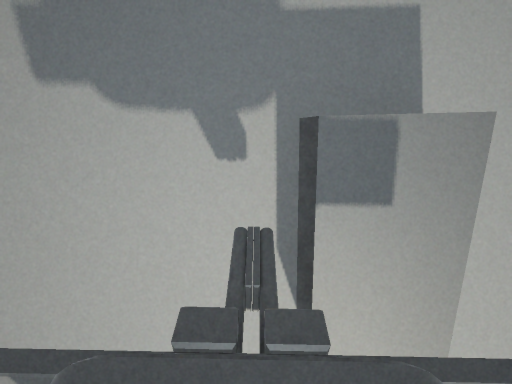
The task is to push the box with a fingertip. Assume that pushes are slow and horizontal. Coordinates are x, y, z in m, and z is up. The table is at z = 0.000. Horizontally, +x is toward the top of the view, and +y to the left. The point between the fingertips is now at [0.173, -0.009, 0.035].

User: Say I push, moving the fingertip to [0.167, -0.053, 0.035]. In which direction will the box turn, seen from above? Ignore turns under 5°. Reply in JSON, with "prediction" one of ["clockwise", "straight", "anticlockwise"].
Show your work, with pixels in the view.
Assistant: The push goes from [253, 238] to [355, 250].
In the view, it goes mostly right.
The center of mass is at [369, 236]. Projected to the push's height, it's at [382, 250].
The push's line passes through the center of mass.
Pushing right, through the center of mass, slides it with almost no turn.
Answer: {"prediction": "straight"}
